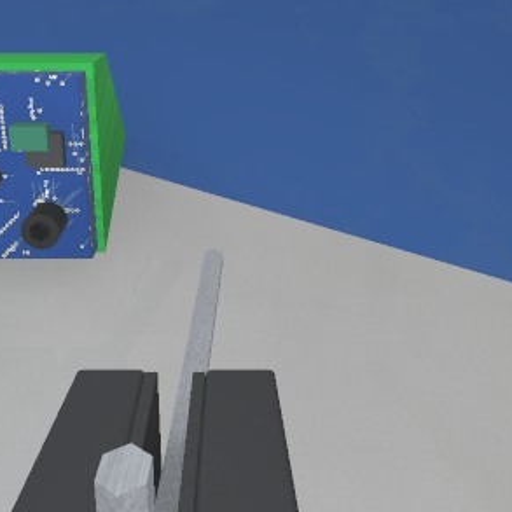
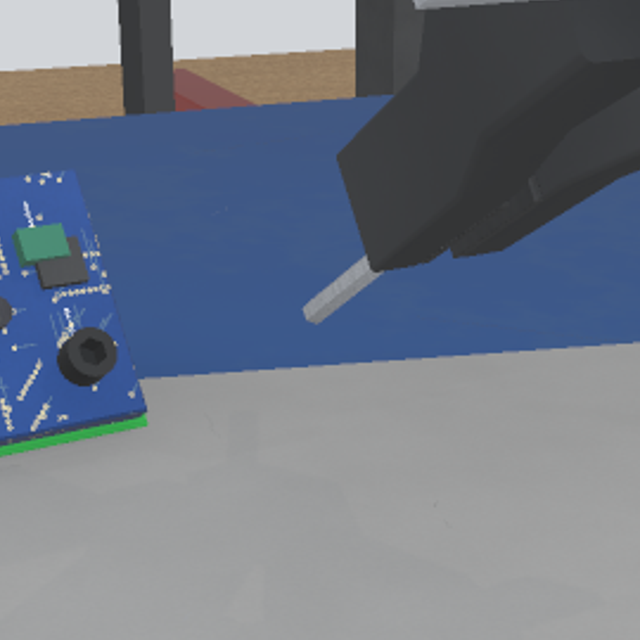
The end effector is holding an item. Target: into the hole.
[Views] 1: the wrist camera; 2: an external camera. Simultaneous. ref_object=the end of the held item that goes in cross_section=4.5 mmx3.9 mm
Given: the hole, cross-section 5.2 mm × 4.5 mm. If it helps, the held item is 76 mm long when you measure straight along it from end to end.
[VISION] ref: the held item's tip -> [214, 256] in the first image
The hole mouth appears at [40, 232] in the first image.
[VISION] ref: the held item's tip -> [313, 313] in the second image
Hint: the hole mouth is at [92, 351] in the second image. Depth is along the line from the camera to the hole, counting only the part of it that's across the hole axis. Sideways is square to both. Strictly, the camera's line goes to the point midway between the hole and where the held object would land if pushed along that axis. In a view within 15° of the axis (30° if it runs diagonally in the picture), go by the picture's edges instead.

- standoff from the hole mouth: 7 mm
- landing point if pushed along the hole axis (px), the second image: [296, 325]

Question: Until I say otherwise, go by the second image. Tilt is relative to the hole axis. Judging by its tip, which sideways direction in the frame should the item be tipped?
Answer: Left

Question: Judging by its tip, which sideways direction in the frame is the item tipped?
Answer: Right
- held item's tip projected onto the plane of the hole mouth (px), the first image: [215, 239]

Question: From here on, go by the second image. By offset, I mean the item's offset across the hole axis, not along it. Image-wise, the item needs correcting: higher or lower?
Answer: Lower

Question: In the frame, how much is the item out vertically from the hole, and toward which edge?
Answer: 11 mm, toward the top edge
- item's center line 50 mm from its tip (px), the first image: [180, 462]
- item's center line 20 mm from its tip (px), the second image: [357, 277]
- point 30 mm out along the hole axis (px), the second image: [150, 296]
